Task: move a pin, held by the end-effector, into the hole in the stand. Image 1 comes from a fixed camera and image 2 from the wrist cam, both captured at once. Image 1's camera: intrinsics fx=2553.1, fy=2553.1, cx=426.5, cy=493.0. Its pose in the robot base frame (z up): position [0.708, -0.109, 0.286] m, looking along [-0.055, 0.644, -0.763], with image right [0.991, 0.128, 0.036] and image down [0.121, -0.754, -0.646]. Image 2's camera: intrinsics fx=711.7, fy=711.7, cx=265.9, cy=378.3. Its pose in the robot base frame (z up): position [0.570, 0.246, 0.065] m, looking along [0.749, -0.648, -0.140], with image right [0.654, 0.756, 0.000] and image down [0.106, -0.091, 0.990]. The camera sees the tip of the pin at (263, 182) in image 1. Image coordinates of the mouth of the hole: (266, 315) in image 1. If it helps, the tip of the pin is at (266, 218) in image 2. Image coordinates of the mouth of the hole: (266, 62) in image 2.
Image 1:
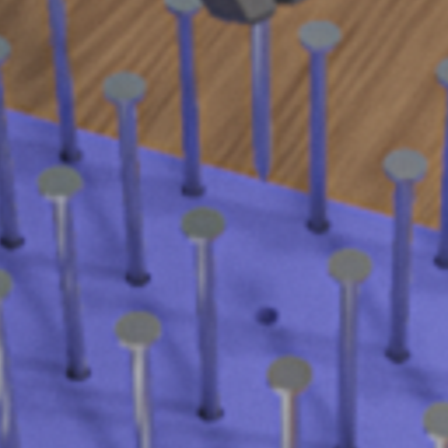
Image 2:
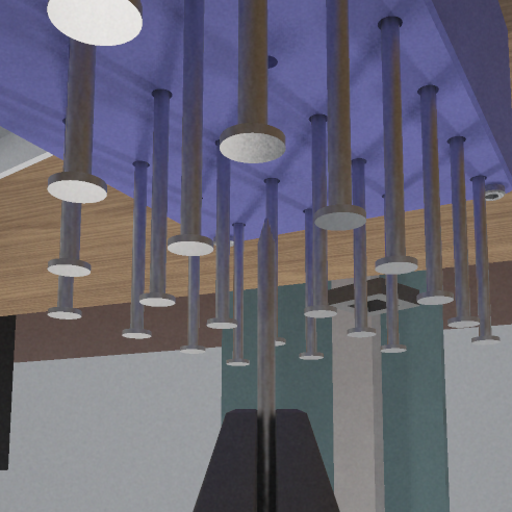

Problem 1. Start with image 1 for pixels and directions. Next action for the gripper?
It's lined up and straight, so push it straight in.
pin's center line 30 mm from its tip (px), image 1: (260, 26)
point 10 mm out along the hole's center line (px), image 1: (265, 271)
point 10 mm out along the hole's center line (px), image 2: (266, 116)
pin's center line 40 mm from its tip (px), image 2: (266, 457)
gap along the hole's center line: 28.5 mm
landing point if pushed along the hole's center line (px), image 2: (266, 61)
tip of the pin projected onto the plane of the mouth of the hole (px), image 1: (265, 315)
